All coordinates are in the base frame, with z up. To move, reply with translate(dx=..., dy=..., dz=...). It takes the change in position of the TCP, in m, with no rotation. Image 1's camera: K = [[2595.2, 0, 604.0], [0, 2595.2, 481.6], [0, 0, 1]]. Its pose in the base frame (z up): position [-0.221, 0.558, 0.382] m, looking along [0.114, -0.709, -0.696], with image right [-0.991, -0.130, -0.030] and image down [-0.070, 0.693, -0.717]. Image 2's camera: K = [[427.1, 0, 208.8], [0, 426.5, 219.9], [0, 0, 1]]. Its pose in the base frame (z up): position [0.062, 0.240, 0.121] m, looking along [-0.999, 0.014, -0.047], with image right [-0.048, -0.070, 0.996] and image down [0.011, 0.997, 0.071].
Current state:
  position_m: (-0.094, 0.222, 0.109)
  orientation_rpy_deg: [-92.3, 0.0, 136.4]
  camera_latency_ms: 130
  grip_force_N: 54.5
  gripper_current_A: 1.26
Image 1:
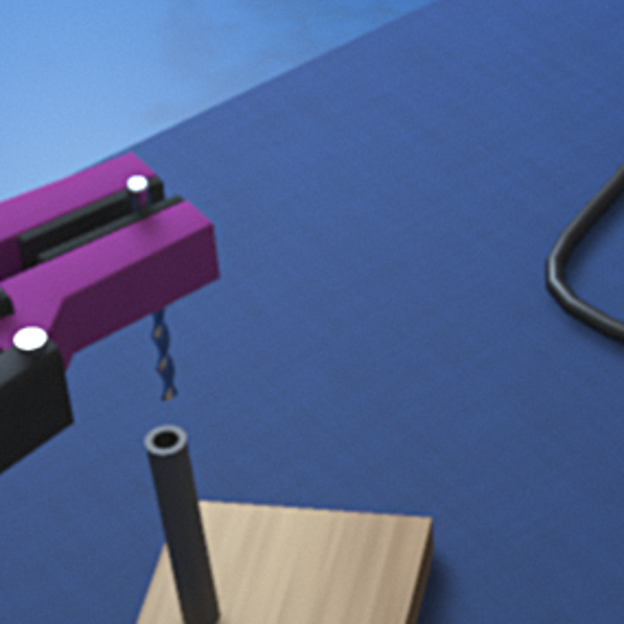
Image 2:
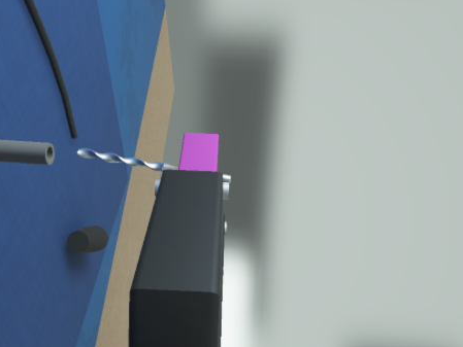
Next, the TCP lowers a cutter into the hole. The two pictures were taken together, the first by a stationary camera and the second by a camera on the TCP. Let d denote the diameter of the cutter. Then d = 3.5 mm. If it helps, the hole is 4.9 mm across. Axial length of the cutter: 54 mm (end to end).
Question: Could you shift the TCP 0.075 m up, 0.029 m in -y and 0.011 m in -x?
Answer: translate(dx=-0.011, dy=-0.029, dz=0.075)

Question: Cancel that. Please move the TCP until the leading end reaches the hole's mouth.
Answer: translate(dx=0.002, dy=0.002, dz=-0.010)
